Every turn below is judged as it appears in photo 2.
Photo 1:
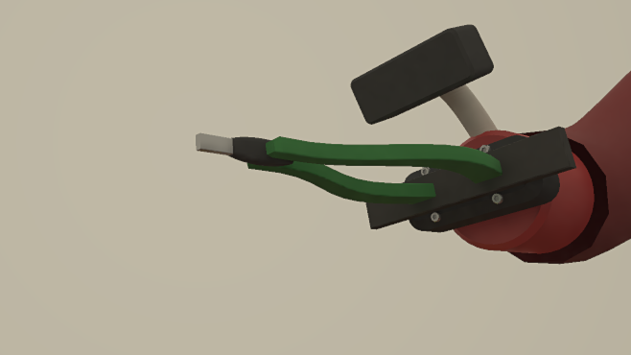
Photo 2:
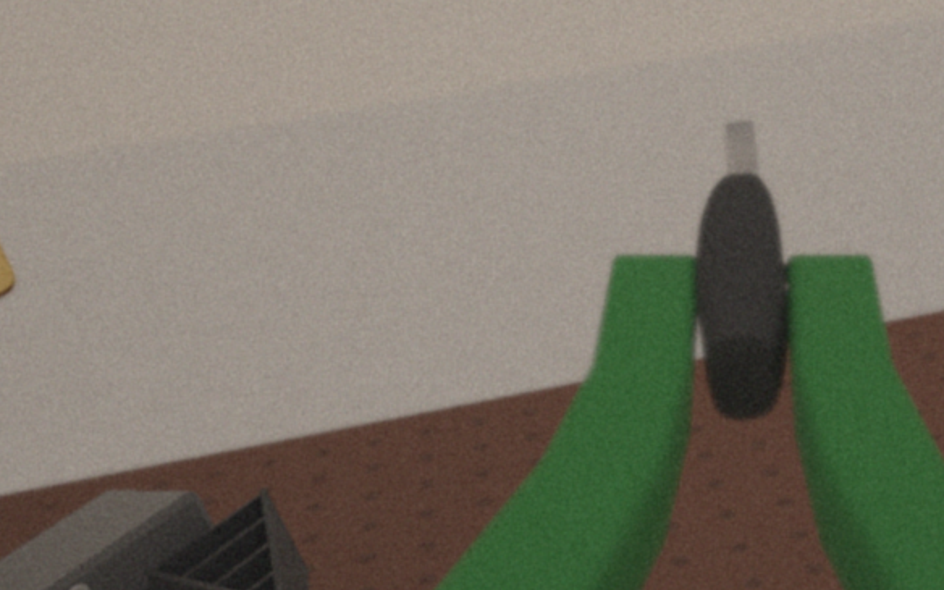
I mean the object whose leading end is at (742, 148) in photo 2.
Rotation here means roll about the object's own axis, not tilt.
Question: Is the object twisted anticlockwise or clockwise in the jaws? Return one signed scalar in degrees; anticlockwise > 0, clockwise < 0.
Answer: 6.1
